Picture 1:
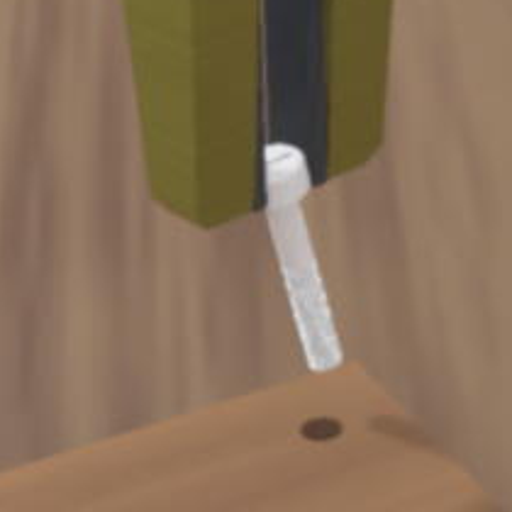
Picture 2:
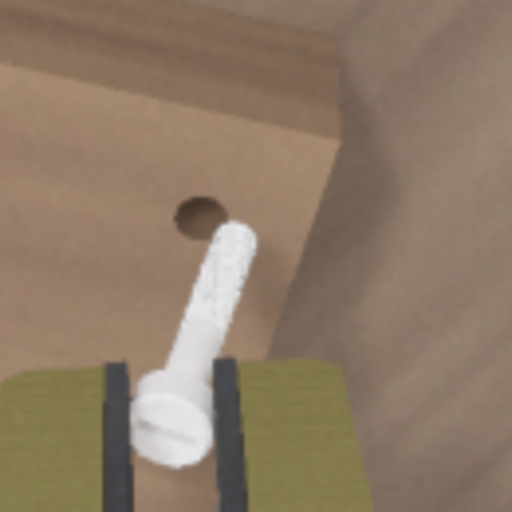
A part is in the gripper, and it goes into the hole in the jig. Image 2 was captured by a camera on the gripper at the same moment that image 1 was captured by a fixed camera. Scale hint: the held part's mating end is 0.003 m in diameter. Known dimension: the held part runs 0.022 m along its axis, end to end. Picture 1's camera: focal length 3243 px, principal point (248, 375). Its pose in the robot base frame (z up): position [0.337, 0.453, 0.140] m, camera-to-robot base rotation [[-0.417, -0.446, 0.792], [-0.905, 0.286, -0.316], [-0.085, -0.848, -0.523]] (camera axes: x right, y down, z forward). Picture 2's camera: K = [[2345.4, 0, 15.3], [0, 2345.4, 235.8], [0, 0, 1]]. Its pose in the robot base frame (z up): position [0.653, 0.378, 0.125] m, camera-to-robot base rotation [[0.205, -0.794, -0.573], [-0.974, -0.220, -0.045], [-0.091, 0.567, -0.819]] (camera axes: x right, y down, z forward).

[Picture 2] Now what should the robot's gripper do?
Tilt the part's back end 10.5° right, pivoting on its tip. Move the part 2.5 mm left and 1.9 mm farther from the camera. Then push it straight in.
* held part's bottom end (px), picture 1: (325, 361)
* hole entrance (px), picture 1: (321, 429)
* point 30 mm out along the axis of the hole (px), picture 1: (295, 129)
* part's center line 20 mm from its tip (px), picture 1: (275, 180)
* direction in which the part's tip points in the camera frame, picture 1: [0.23, 0.77, 0.60]
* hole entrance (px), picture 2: (201, 218)
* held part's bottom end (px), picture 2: (235, 239)
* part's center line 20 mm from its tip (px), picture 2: (173, 414)
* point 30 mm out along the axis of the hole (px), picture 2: (188, 492)
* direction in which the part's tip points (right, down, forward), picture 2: [0.27, -0.55, 0.79]
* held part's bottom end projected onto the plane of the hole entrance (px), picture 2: (236, 198)
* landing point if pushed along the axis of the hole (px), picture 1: (330, 410)

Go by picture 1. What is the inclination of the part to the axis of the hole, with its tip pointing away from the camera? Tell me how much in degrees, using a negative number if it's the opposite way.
6.1

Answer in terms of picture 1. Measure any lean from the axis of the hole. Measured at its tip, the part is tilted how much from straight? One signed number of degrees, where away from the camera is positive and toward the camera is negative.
+6.1°

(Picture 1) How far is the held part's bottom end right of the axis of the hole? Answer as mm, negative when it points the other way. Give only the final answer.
0.9

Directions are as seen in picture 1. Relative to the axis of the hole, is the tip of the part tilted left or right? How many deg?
right, 8.6°

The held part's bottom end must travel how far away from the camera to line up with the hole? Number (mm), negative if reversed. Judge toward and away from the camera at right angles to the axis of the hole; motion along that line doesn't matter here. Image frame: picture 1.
-3.0
